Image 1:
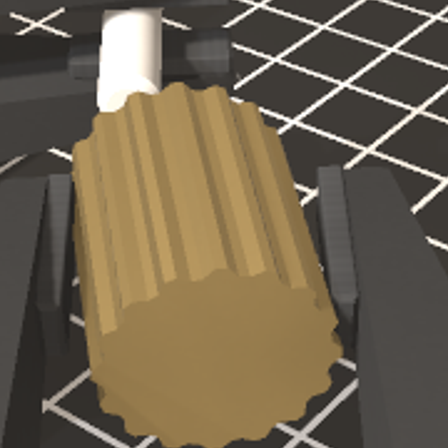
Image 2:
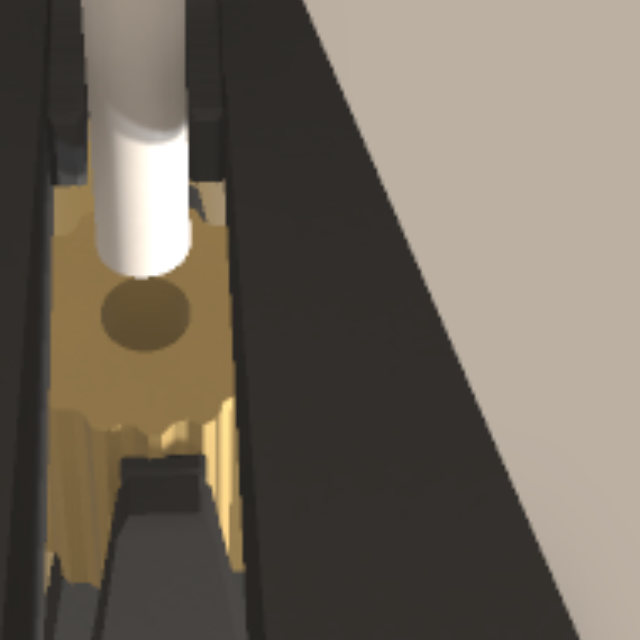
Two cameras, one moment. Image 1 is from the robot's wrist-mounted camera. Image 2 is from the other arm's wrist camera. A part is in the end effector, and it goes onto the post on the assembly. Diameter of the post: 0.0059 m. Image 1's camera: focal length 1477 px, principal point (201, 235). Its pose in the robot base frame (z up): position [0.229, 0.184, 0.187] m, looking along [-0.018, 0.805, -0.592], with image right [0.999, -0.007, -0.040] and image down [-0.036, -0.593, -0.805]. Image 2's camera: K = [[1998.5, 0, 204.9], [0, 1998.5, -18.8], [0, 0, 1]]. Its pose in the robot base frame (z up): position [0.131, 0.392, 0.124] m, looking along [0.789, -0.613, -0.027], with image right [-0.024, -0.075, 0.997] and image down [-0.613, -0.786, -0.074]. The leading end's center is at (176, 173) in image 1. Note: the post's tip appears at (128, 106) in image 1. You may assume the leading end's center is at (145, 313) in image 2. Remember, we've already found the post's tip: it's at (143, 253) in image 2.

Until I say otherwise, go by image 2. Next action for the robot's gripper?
Swing the part's tail end 8° toward the viewer, pivoting on its leading end. Shift the part 4.4 mm toward the viewer. Then push it straight on.
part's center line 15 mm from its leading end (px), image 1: (201, 287)
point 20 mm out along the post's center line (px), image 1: (121, 246)
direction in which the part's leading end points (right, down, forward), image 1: [-0.15, -0.64, 0.76]
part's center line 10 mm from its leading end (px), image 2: (148, 394)
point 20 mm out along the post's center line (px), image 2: (152, 456)
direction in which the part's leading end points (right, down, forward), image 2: [0.00, -0.70, -0.72]
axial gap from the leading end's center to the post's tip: 10.3 mm
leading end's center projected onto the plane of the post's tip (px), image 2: (141, 204)
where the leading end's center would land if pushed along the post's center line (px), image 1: (176, 105)

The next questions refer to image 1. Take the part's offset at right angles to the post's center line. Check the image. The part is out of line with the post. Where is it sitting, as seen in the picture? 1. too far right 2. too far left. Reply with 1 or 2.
1

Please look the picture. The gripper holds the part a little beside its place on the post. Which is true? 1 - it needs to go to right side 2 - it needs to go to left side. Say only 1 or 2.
2
